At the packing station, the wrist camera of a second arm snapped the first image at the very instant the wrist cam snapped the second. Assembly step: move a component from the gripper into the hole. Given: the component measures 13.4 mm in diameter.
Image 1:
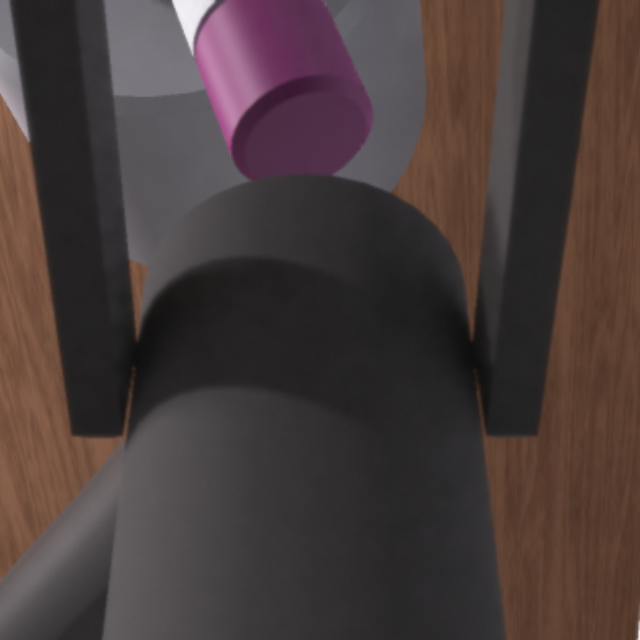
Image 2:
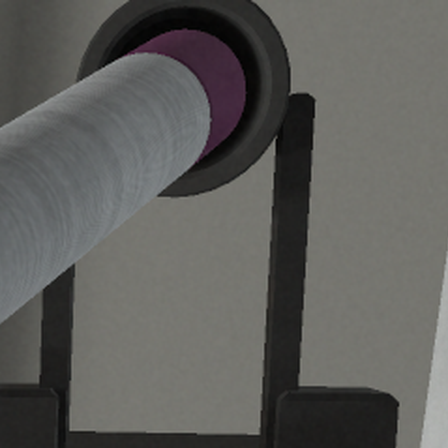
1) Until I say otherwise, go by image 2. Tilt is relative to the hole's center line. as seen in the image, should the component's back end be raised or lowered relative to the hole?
it should be raised.
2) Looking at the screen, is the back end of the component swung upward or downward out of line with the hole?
downward
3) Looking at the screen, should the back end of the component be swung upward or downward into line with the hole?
upward
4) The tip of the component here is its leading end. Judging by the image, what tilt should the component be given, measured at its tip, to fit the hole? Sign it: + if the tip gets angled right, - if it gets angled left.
-17°
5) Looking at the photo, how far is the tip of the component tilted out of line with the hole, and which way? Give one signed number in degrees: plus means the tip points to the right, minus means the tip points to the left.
17°
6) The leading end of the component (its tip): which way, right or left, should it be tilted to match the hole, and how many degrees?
Left, 17°
